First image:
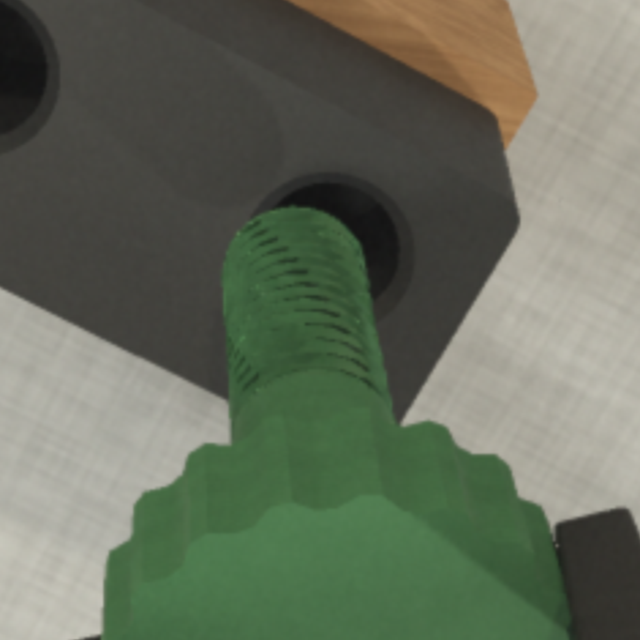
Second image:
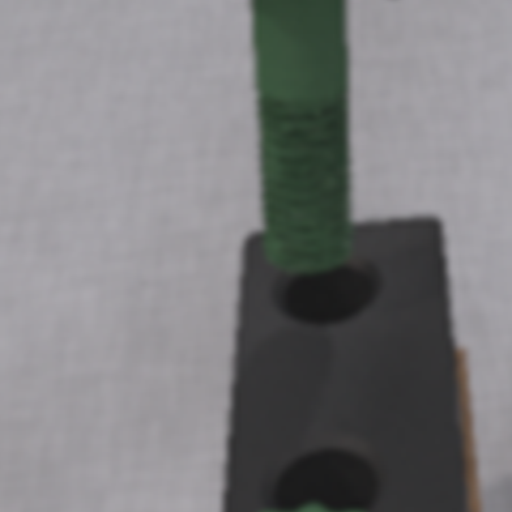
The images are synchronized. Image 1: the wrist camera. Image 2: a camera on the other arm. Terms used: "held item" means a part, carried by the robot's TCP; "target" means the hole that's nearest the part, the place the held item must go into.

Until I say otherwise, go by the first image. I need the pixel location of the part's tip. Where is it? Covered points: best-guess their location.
(292, 266)
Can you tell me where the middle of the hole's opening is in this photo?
(328, 255)
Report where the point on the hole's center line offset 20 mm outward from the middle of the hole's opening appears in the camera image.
(322, 318)
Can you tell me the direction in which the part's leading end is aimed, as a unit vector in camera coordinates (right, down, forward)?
[-0.08, -0.51, 0.86]
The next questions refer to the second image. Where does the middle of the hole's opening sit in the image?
(326, 286)
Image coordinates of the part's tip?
(308, 250)
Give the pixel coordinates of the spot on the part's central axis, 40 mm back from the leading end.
(300, 41)
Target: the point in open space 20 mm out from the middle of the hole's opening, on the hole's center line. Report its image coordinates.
(311, 204)
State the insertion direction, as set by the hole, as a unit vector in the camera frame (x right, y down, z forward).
[0.03, 0.74, 0.67]
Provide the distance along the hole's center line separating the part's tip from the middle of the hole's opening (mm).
13.4 mm
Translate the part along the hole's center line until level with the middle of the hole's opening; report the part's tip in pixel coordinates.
(319, 305)
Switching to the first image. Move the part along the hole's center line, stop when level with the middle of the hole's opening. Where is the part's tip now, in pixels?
(298, 227)
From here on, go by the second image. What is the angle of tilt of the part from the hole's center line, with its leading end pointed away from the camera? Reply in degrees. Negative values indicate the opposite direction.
-9
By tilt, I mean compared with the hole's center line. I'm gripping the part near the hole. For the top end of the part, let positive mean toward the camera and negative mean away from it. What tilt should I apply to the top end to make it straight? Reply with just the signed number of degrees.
9
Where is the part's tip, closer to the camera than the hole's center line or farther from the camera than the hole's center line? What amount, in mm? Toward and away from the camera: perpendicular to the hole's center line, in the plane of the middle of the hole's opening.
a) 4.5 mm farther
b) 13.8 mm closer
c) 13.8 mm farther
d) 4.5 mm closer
d
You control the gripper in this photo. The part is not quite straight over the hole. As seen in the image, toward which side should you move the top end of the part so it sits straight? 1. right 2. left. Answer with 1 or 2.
2
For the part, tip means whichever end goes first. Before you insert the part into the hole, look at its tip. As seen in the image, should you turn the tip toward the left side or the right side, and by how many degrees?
The right side, 7 degrees
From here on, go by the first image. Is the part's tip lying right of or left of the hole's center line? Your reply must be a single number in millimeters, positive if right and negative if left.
-3.9
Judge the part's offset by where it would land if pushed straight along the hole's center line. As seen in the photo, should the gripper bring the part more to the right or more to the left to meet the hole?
It should bring it more to the right.
